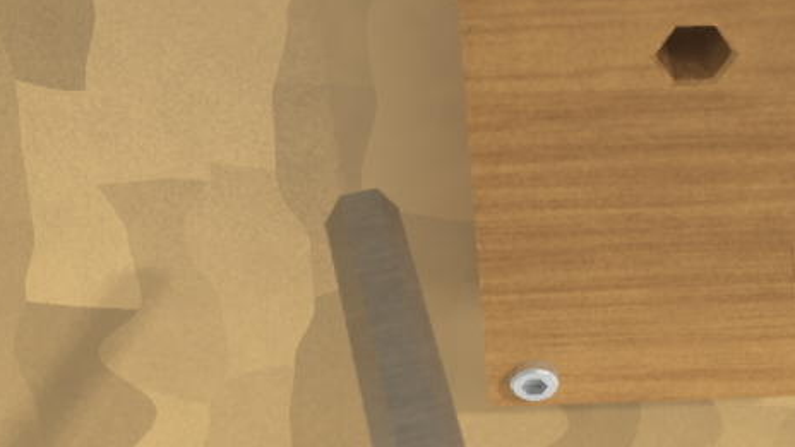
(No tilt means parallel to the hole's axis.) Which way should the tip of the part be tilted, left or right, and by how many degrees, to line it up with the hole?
Right, 15 degrees

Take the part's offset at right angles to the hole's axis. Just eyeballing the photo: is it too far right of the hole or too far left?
It's too far left.

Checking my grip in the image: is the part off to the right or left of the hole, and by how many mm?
Left, 31 mm

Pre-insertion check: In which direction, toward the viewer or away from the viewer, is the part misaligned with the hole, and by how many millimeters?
Away from the viewer, 6 mm

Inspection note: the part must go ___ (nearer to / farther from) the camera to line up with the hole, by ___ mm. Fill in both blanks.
Nearer to, 6 mm

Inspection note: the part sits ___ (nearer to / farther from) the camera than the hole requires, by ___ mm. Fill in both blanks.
Farther from, 6 mm
